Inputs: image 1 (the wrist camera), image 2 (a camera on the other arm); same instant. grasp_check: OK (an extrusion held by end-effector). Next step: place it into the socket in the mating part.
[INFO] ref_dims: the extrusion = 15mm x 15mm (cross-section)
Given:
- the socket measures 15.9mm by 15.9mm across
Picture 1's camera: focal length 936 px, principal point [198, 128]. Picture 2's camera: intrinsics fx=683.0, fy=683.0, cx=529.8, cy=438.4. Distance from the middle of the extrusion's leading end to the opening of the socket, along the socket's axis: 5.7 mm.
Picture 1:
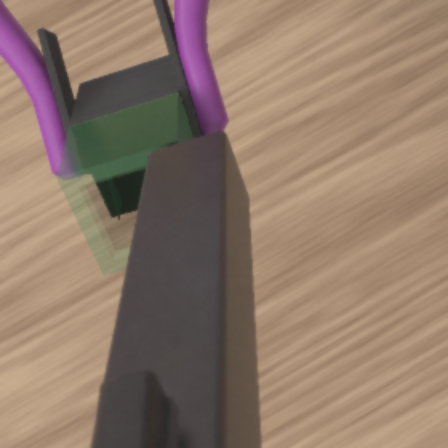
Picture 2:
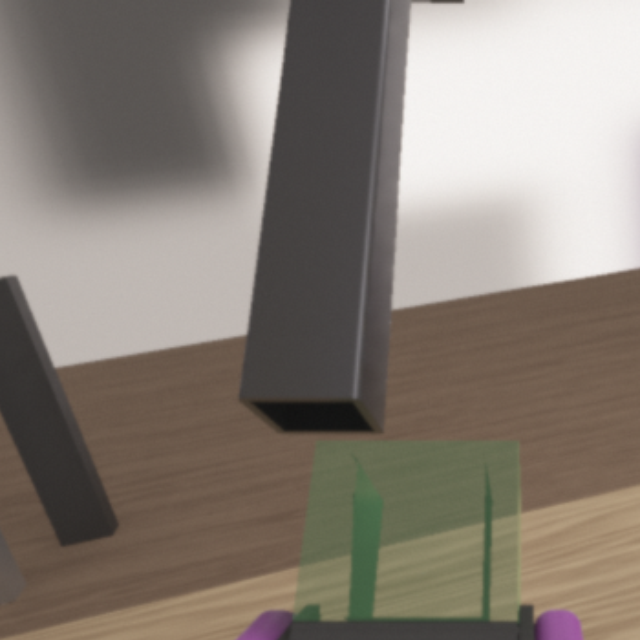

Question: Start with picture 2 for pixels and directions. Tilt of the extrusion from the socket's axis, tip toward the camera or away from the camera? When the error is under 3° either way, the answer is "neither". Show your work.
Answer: Tip at [316, 417]
50 mm back along its center line: [345, 104]
If it were straight, that would be at [354, 133]
The difference has a component of 28.9 px toward the camera
At about 5.15 px/mm, that's 28.9 / 5.15 = 5.6 mm
Its back end leans asin(5.6 / 50) = 6° that way, so its tip points away from the camera
=> Away
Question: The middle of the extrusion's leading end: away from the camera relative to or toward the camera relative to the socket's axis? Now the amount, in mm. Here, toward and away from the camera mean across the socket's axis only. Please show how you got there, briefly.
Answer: Picture 2: tip at [316, 417], socket at [431, 475]
Picture 1: tip at [199, 177], socket at [138, 211]
Let g be the gap along the axis, d the offset away from picture 2's camera, and s the offset to the right in picture 2
s ≈ -15.6 mm
In picture 2 it looks 6.8 mm out along the axis: 0.94 g - 0.34 d - 0.03 s = 6.8
In picture 1 it looks -6.9 mm out along the axis: 0.54 g + 0.66 d + 0.53 s = -6.9
Solving: g = 5.8 mm, d = -2.7 mm
=> 2.7 mm toward
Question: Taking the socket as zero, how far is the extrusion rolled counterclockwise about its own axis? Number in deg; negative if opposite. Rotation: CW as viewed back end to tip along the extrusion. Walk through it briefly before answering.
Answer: Across its tip, its midline runs from [258, 417] to [373, 417]
Matched to the socket, that would run from [258, 417] to [373, 417]
So it's rolled about 0°
=> 0
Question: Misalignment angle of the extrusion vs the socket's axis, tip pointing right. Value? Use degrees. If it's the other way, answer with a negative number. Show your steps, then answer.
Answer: Tip at [316, 417]
50 mm back along its center line: [345, 104]
If it were straight, that would be at [354, 133]
The difference has a component of 9.2 px left
At about 6.74 px/mm, that's 9.2 / 6.74 = 1.4 mm
Its back end leans asin(1.4 / 50) = 2° that way, so its tip points right
=> 2
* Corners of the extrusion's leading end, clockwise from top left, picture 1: [146, 153], [225, 129], [250, 201], [174, 223]
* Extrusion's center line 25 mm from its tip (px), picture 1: [194, 242]
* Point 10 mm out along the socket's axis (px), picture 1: [136, 240]
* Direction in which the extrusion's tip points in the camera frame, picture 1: [0.03, -0.36, 0.93]
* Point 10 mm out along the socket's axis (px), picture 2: [435, 409]
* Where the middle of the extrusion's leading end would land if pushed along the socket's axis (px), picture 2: [310, 458]
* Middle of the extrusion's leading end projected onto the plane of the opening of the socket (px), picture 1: [198, 162]
